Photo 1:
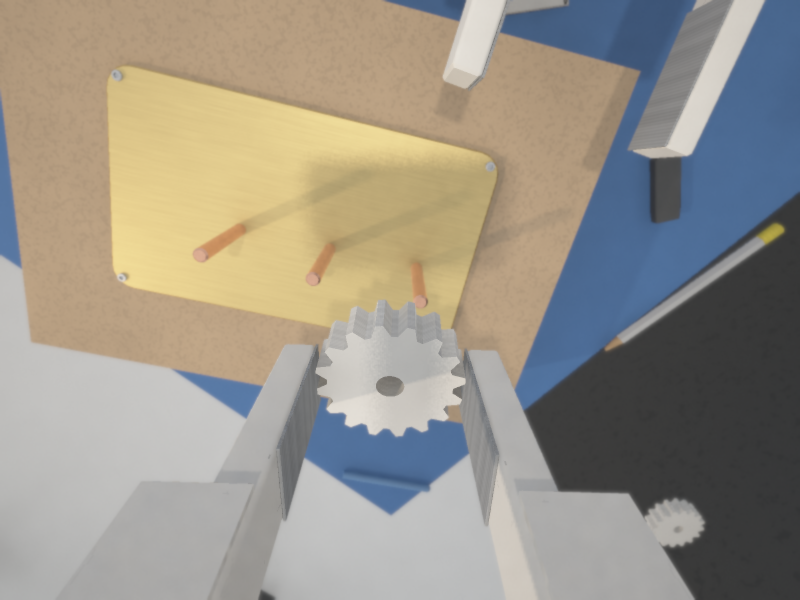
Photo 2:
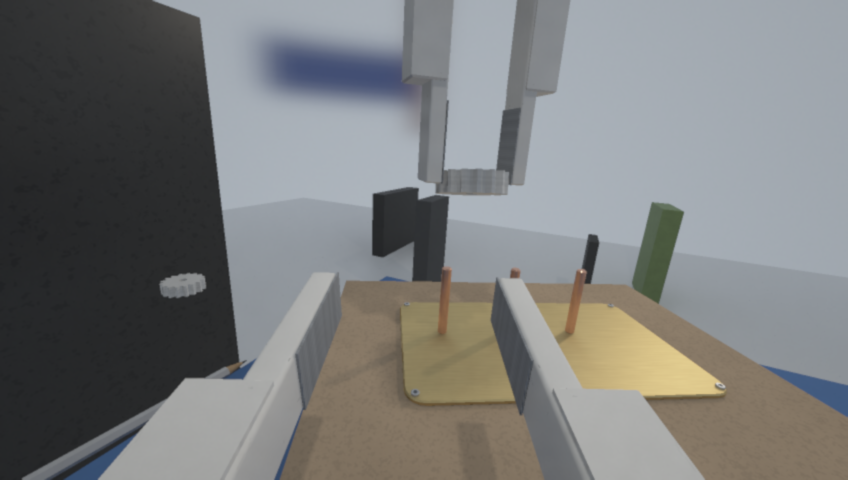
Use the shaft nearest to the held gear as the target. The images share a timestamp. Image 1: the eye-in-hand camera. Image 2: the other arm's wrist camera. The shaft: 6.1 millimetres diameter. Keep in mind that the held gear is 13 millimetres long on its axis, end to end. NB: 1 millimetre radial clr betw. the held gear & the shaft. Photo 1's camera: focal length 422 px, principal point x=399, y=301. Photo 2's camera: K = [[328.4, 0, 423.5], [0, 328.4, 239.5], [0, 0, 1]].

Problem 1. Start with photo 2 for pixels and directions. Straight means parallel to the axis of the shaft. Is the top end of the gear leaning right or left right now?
Left
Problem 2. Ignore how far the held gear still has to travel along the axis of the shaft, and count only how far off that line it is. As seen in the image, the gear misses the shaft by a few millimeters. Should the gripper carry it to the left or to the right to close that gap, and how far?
To the left, 10.6 mm
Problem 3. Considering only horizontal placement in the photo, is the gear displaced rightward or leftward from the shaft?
It's displaced rightward.
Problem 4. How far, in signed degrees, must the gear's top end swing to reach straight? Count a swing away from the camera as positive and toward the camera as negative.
-10°
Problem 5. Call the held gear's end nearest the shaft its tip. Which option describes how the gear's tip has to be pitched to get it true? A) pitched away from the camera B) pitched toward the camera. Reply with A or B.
A
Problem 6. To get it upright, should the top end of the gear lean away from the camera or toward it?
toward
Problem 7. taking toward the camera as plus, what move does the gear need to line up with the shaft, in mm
+3.8 mm
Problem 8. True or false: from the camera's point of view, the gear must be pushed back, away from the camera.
False
